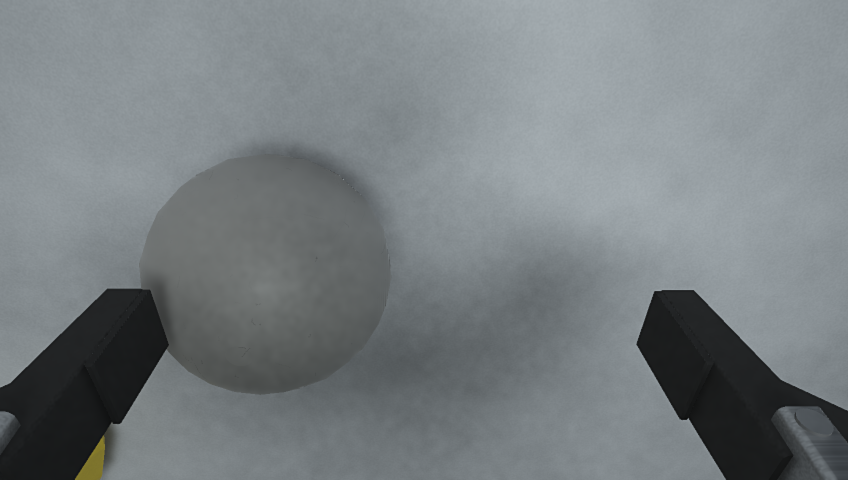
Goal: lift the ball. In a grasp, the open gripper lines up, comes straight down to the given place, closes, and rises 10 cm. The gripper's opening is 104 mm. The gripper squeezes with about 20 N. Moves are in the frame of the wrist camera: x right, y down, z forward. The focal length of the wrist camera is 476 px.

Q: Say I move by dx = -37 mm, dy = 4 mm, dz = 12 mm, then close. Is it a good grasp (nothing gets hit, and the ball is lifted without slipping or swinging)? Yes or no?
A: No
